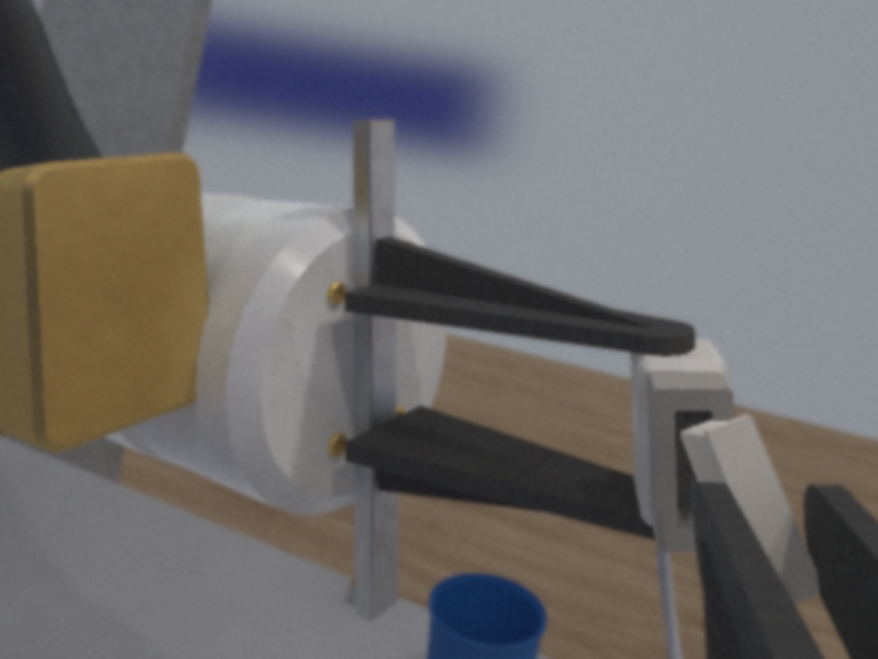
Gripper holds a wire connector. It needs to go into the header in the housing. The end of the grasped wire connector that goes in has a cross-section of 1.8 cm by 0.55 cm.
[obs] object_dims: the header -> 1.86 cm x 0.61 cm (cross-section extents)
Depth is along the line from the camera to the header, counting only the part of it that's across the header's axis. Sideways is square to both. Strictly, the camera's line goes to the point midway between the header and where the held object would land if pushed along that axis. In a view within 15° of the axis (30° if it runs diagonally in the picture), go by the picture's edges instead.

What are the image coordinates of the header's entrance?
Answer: (695, 470)

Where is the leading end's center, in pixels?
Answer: (721, 491)

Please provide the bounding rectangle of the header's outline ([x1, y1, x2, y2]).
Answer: [674, 409, 717, 531]

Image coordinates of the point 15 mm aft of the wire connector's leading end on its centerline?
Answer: (753, 504)

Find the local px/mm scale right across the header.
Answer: 6.3

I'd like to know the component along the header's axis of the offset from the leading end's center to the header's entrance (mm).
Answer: 11.0 mm

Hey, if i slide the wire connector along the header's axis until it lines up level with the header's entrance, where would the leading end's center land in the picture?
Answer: (706, 457)

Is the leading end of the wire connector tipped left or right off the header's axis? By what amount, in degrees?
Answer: Left, 11°

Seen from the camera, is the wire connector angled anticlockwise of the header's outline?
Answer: Yes

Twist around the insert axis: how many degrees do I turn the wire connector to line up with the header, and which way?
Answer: 18°, clockwise

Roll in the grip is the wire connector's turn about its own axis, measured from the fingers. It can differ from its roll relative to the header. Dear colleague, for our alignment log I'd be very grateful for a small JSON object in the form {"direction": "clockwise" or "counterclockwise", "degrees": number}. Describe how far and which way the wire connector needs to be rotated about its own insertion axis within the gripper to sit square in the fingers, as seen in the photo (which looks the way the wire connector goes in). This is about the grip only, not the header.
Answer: {"direction": "clockwise", "degrees": 19}

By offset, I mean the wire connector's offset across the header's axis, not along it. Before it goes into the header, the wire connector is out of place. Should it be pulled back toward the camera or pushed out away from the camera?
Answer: Pushed out

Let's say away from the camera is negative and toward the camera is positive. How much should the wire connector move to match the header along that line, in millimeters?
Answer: -1.3 mm

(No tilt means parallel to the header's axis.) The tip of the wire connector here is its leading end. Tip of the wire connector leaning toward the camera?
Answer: No

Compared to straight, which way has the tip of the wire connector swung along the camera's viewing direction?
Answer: Away from the camera

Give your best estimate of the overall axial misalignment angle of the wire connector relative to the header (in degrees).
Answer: 21°
